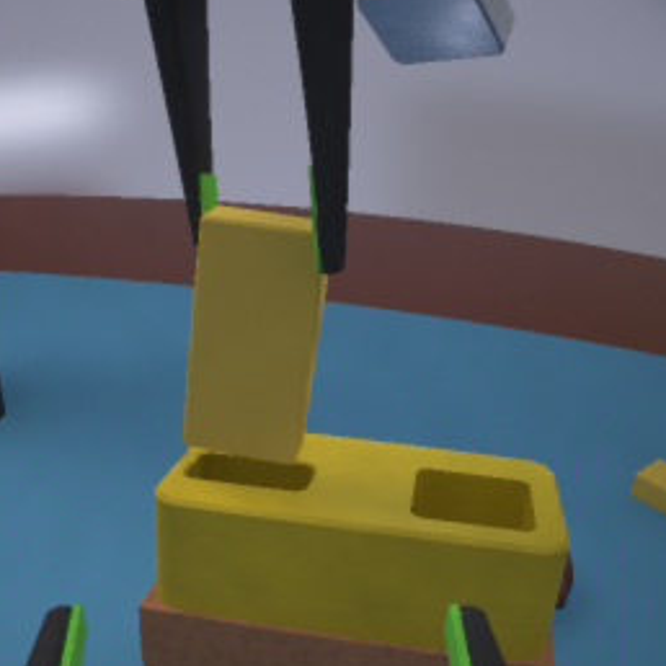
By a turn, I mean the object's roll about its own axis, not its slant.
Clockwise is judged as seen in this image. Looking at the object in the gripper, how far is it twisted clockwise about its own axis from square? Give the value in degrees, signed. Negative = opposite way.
-31

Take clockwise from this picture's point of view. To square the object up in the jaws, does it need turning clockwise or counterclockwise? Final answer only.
clockwise

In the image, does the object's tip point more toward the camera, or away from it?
away
